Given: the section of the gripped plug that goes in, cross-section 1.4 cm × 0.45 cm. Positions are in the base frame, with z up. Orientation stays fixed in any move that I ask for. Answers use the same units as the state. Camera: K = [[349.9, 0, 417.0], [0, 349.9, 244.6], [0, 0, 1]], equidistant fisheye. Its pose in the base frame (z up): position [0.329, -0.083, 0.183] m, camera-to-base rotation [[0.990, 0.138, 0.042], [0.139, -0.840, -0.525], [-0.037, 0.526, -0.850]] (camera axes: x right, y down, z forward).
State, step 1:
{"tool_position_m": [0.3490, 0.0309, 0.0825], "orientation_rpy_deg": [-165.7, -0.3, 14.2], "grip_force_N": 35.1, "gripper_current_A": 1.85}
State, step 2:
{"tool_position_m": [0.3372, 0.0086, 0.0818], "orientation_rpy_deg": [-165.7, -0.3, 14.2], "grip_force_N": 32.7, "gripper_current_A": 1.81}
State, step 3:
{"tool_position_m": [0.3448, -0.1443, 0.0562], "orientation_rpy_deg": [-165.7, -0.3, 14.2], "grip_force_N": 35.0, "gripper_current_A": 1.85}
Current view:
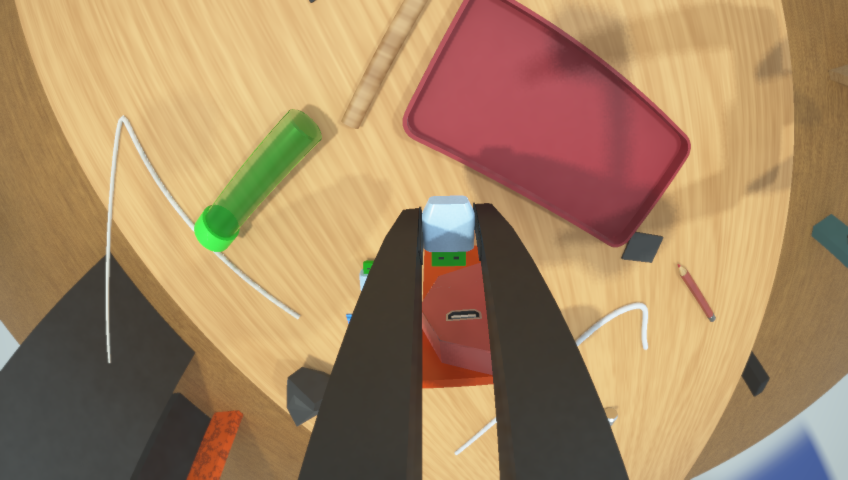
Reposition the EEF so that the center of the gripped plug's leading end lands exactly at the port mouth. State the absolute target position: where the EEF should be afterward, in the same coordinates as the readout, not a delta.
[0.3569, -0.1704, 0.0578]

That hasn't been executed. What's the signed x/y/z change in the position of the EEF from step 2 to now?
[0.0076, -0.1529, -0.0256]
